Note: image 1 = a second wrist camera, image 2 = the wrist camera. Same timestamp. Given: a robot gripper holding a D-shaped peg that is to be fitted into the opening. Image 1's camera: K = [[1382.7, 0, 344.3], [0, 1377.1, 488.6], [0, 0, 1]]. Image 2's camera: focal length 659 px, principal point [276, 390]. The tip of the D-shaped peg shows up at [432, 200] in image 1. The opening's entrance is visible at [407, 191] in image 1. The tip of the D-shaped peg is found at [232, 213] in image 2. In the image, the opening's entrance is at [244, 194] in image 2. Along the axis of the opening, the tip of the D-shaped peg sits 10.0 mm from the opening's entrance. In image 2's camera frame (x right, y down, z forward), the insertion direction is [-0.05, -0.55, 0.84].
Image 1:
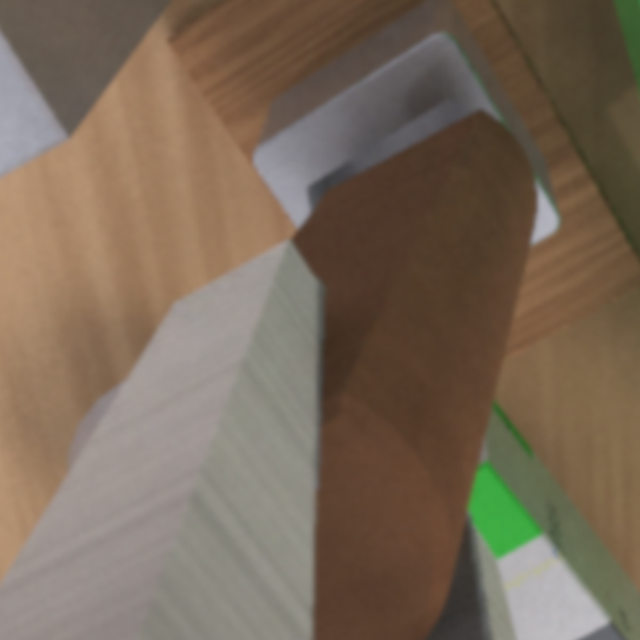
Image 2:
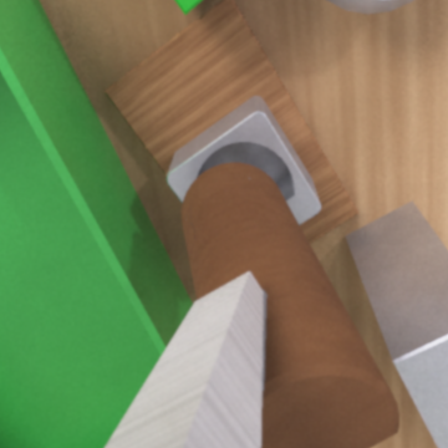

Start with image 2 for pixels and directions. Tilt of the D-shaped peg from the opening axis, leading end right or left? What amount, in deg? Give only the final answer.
left, 8 degrees
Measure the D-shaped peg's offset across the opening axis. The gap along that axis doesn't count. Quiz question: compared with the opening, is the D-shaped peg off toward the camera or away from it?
Away from it
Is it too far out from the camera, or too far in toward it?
Too far out from the camera, 2 mm.
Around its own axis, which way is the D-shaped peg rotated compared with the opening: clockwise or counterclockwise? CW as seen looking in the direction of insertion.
clockwise
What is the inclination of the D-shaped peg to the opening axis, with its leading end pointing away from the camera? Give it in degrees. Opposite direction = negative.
-3
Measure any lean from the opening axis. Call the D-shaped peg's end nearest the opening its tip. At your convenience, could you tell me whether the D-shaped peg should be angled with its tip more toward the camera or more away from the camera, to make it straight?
Away
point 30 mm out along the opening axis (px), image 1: [405, 272]
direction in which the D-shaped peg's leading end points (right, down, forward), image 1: [0.19, -0.45, 0.87]
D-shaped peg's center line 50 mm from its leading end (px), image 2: [265, 303]
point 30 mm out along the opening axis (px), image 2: [245, 230]
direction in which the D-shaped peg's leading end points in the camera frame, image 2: [-0.19, -0.59, 0.79]
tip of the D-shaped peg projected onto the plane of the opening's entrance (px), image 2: [233, 201]
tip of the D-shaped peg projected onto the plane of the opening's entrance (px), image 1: [432, 176]
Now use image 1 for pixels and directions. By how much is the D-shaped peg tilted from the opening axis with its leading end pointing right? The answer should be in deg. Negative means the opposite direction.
8
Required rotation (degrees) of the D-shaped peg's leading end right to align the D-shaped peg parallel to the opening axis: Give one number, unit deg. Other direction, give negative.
-8
